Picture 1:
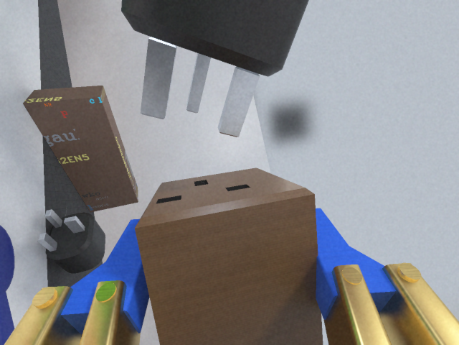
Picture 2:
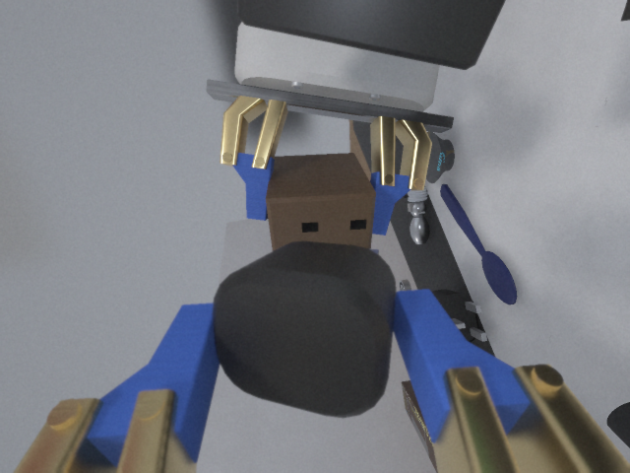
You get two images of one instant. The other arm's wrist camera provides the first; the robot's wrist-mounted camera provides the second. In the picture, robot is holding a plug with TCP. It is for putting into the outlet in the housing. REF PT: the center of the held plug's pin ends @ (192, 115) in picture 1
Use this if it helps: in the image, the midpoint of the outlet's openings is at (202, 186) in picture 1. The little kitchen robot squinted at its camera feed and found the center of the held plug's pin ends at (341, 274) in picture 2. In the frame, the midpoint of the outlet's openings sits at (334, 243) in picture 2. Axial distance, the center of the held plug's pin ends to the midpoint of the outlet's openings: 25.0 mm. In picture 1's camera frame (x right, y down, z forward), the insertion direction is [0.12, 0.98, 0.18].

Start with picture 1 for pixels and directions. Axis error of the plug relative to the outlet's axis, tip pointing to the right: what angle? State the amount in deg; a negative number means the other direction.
-21
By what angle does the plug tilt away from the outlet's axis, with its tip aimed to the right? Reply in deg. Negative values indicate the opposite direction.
-21
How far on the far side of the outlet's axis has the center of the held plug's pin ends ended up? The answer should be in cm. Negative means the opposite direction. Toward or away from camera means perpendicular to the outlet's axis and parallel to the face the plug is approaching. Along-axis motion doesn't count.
-0.23
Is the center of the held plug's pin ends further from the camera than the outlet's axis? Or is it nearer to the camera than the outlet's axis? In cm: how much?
0.23 cm nearer
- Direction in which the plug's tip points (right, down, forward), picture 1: [-0.30, 0.84, 0.46]
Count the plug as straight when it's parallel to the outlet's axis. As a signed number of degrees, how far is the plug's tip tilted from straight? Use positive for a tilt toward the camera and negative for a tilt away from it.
-23°
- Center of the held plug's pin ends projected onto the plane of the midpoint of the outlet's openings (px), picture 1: (203, 188)
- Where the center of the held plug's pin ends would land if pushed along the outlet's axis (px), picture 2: (333, 239)
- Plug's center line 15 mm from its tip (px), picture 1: (202, 67)
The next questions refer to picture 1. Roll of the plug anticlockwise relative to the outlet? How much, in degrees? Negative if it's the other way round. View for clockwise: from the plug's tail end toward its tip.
0
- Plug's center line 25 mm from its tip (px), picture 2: (324, 298)
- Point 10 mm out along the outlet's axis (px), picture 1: (198, 159)
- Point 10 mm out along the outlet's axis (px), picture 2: (336, 256)
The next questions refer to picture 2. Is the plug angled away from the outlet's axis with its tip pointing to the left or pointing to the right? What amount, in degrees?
16° right
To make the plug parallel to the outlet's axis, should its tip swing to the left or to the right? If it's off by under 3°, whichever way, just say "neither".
Left
